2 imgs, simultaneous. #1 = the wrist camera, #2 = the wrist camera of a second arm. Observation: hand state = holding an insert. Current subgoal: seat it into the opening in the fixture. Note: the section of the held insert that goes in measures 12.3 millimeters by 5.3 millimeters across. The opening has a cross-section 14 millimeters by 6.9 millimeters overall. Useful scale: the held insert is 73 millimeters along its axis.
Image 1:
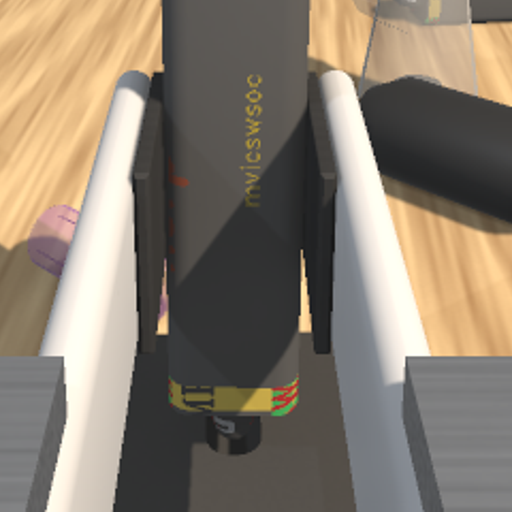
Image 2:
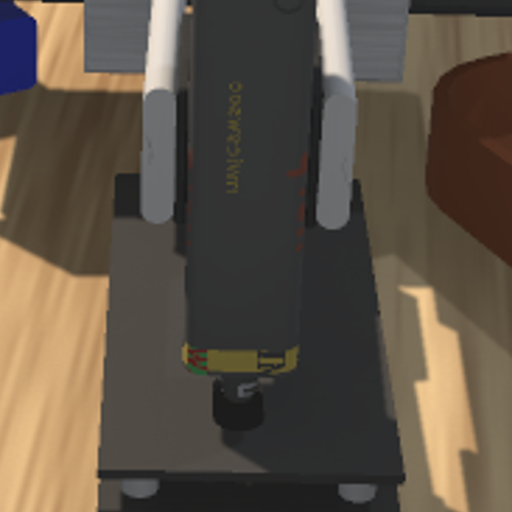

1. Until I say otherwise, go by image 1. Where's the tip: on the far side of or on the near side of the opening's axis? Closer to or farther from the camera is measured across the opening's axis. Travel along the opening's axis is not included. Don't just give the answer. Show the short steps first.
Image 1: tip at (233, 411), opening at (233, 414)
Image 2: tip at (238, 384), opening at (237, 402)
Let g be the gap along the axis, d the offset away from image 1's camera, and s the offset to the right in image 1
s ≈ 0.0 mm
In image 1 it looks 0.3 mm out along the axis: 0.76 g + 0.65 d = 0.3
In image 2 it looks 2.4 mm out along the axis: 0.83 g - 0.55 d - 0.01 s = 2.4
Solving: g = 1.8 mm, d = -1.6 mm
Final answer: Near side

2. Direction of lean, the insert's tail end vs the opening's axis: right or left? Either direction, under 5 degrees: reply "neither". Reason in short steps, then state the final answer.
Tip at (233, 411)
50 mm back along its center line: (235, 37)
If it were straight, that would be at (232, 36)
The difference has a component of 2.7 px right
At about 9.16 px/mm, that's 2.7 / 9.16 = 0.3 mm
Its tail end leans asin(0.3 / 50) = 0° that way
Final answer: neither

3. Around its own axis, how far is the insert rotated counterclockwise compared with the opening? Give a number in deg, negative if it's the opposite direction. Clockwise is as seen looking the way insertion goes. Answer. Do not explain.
-1
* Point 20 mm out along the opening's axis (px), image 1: (232, 278)
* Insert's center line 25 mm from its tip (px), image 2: (244, 223)
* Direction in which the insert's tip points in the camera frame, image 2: [-0.02, 0.86, 0.51]
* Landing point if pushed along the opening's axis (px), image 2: (237, 395)
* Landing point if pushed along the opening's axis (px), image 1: (233, 423)

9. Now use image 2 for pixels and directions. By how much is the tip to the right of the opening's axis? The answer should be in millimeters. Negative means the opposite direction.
0.0
